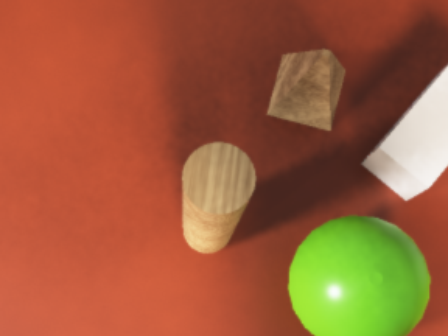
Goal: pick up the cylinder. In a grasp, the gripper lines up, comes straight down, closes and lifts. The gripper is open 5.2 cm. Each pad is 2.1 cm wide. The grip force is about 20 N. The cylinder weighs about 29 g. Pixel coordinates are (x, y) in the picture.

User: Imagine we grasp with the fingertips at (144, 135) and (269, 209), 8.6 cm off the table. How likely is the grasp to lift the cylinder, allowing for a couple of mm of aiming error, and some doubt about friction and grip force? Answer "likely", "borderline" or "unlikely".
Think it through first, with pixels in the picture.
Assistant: Way in: clear.
The fingers overlap it by 2.9 cm from their tips.
Width at the pads: 2.3 cm
Once gripped, the pads press on it about 10° from head-on.
Weight: about 29 g
Center of mass: (212, 208), 0.5 cm horizontally from the middle of where it's gripped
The pads can hold that.
Answer: likely
